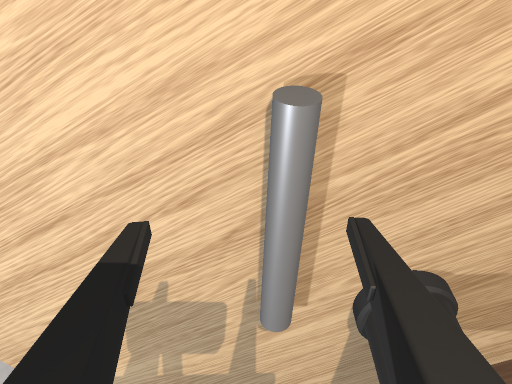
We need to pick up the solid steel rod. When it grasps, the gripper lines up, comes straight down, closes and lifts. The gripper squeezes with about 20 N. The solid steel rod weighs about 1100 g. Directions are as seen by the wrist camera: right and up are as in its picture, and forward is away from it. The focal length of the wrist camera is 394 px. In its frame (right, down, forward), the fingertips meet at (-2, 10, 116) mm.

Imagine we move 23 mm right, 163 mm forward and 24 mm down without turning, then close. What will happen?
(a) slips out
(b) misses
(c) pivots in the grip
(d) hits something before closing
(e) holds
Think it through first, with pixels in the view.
Open fingertips: (245, 240) and (326, 239)
Their height above the table: 26 mm
Way in: clear.
The fingers overlap it by 3 mm from their tips.
They meet a corner or a slope.
That's too steep for friction to hold.
Answer: a

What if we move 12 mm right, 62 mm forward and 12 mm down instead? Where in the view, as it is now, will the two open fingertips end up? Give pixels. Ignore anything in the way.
(213, 242) and (341, 239)

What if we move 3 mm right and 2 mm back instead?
(158, 228) and (358, 224)

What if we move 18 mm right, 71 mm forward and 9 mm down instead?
(229, 233) and (351, 231)

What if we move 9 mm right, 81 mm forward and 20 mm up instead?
(211, 173) and (327, 171)
